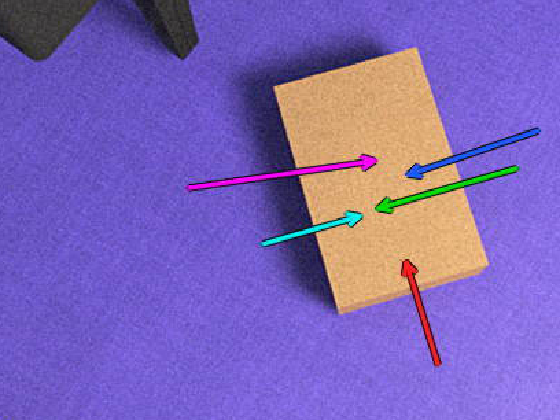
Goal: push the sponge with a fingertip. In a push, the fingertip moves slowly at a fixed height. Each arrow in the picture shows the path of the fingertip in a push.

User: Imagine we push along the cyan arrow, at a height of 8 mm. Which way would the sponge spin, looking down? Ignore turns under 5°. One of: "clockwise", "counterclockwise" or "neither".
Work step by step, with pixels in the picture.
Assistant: The push goes from (263, 243) to (359, 216).
In the picture, it goes mostly right.
The center of mass is at (377, 181).
The push's line passes below the center of mass.
Pushing right, below the center of mass, turns it counterclockwise.
Answer: counterclockwise
